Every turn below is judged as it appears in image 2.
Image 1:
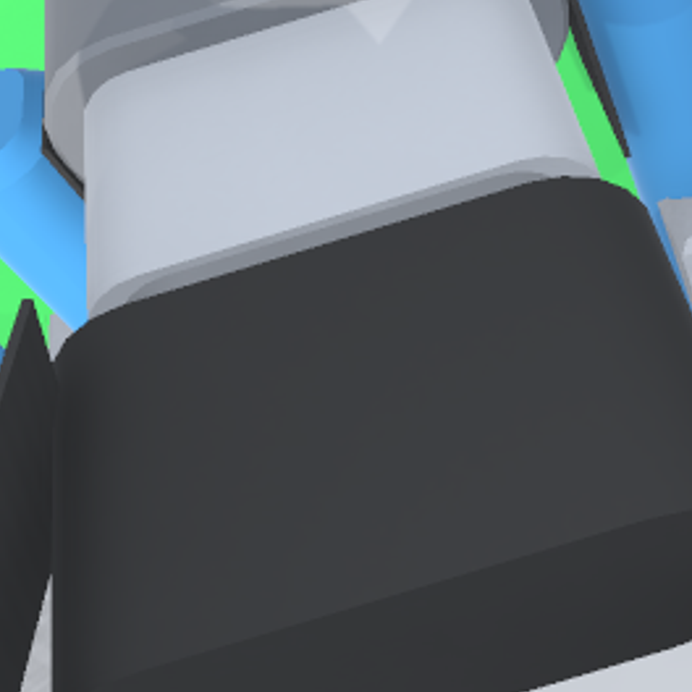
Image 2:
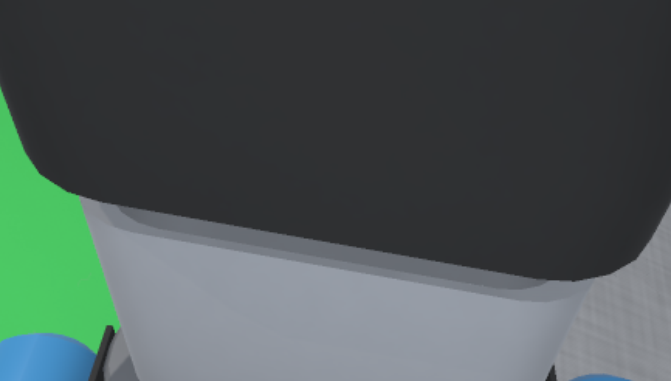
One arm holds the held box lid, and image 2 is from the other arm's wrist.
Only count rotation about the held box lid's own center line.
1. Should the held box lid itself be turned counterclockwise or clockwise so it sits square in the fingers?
clockwise

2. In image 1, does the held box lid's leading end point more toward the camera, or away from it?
away
